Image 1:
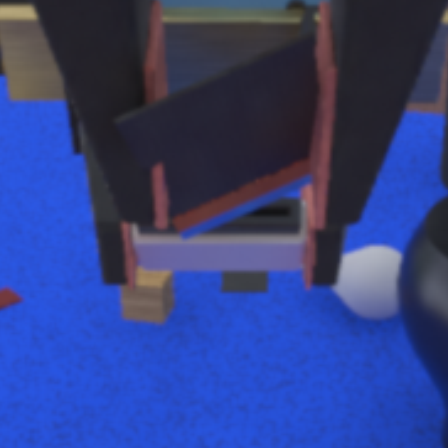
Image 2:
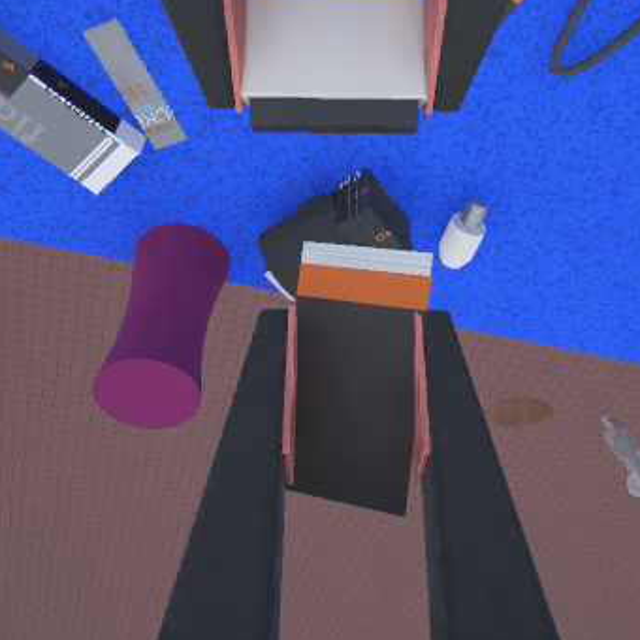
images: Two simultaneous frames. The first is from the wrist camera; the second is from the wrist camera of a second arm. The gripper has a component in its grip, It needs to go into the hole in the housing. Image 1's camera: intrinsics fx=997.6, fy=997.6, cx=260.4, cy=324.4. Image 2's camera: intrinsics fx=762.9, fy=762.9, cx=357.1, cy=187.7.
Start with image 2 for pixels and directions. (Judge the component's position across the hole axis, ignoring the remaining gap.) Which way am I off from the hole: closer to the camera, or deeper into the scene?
Deeper into the scene.
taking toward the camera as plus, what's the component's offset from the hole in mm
-6.4 mm
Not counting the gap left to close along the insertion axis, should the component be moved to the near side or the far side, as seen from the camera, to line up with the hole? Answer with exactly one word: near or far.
near
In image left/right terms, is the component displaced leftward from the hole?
No
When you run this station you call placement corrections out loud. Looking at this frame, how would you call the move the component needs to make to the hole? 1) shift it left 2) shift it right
1
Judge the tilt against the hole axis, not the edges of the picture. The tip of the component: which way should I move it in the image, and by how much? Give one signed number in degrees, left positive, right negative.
7°
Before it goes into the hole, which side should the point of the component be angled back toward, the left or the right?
It should be angled back toward the left.
